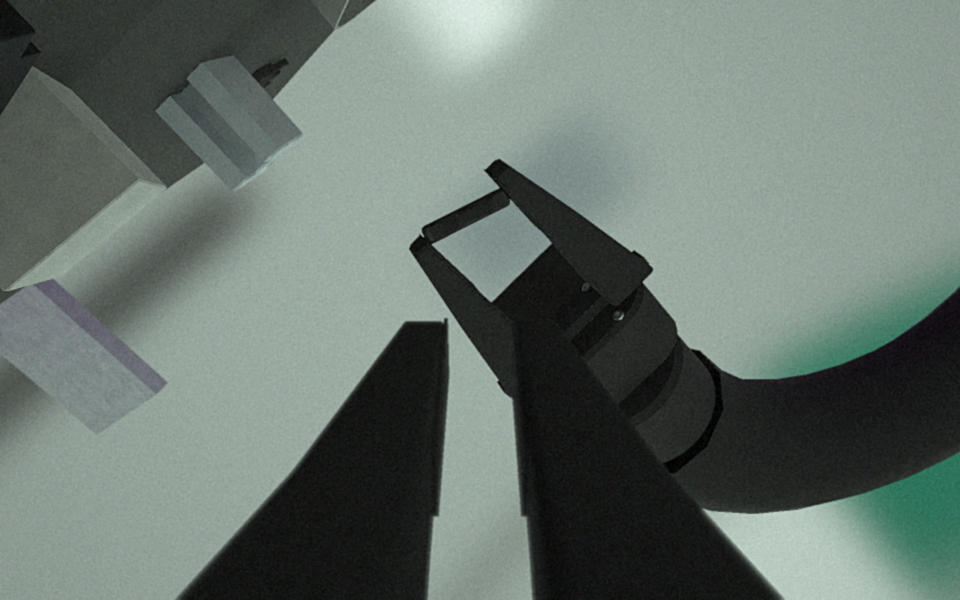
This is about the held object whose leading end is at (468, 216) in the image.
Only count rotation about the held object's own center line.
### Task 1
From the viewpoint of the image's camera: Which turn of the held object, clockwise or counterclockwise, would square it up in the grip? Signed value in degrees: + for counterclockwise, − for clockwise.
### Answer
18
